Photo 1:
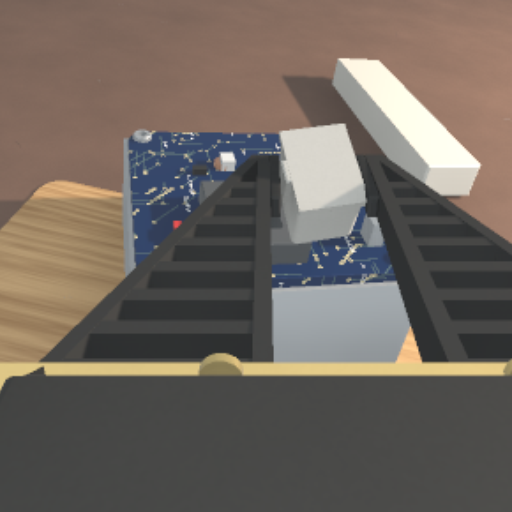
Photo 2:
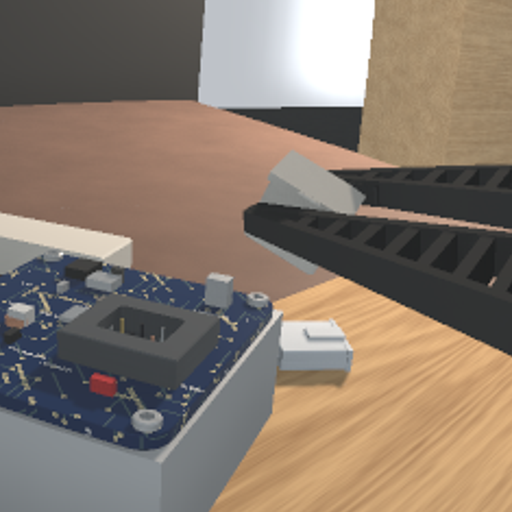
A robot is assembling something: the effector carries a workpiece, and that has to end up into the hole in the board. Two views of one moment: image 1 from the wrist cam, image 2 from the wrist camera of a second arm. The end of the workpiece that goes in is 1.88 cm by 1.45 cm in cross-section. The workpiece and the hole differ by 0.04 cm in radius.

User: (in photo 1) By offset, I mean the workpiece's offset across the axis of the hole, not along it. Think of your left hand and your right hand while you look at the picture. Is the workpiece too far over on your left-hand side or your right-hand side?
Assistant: It's too far over on the right-hand side.

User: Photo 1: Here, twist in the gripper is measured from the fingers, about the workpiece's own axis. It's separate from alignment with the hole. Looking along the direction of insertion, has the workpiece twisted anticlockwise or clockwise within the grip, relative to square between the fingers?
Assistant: anticlockwise

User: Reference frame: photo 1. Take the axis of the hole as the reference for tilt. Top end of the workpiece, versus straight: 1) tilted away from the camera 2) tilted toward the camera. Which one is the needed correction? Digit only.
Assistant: 1

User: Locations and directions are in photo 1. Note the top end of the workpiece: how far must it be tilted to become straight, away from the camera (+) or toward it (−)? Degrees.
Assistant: 26°

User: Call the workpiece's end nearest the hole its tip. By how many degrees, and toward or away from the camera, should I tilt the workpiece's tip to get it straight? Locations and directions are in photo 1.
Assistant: 26 degrees, toward the camera.

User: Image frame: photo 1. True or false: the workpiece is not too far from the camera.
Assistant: True

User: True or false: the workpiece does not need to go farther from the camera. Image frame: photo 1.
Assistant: False
